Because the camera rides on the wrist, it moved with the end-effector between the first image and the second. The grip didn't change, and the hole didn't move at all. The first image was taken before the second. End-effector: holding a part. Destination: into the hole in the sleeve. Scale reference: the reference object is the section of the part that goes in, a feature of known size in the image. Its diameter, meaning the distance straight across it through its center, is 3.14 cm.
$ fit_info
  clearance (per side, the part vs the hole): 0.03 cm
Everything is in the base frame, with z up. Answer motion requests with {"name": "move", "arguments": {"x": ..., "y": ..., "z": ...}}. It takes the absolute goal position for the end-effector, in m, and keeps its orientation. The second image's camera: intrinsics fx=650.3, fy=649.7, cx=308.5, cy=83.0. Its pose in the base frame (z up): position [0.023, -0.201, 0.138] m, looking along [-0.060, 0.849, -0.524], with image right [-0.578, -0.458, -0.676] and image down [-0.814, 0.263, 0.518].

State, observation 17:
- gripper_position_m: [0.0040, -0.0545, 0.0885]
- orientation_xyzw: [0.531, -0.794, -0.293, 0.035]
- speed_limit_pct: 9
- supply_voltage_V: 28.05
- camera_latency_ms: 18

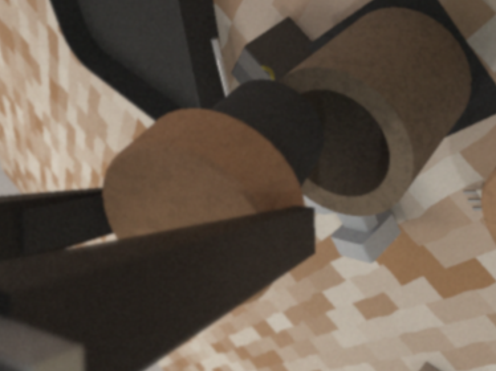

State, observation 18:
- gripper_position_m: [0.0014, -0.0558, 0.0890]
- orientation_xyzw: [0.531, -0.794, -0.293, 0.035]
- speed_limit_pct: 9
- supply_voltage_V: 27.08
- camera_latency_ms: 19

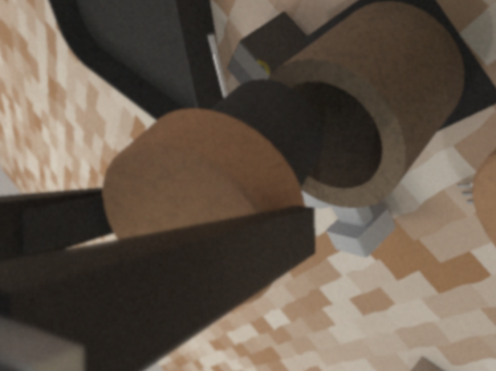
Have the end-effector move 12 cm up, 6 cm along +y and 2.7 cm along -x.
{"name": "move", "arguments": {"x": -0.0256, "y": 0.0042, "z": 0.2090}}
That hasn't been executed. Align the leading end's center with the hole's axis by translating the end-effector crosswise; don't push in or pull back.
{"name": "move", "arguments": {"x": -0.0082, "y": -0.0668, "z": 0.0854}}
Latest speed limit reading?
9%
